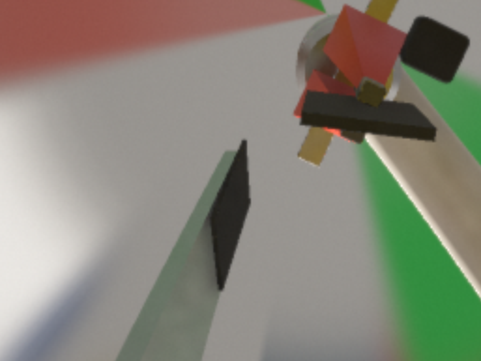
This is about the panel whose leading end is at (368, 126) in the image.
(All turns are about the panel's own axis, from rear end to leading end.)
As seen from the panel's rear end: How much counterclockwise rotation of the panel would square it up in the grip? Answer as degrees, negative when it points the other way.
17.6
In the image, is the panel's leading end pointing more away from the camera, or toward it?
Toward
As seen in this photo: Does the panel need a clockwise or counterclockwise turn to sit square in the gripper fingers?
Clockwise
